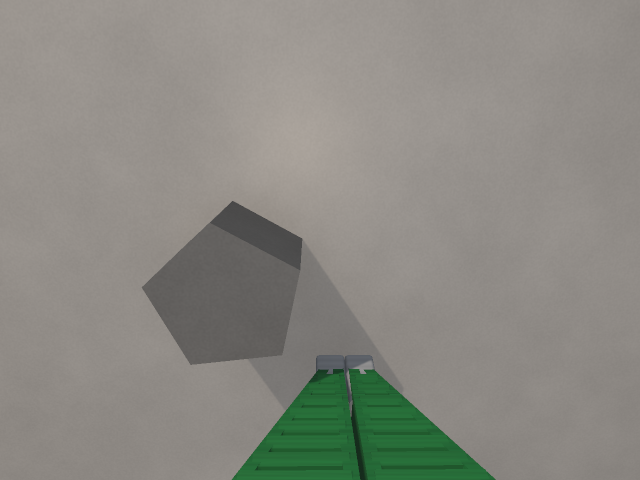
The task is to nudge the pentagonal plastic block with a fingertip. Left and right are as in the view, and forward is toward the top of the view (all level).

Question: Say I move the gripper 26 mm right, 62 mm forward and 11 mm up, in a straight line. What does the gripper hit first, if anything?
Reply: Nothing
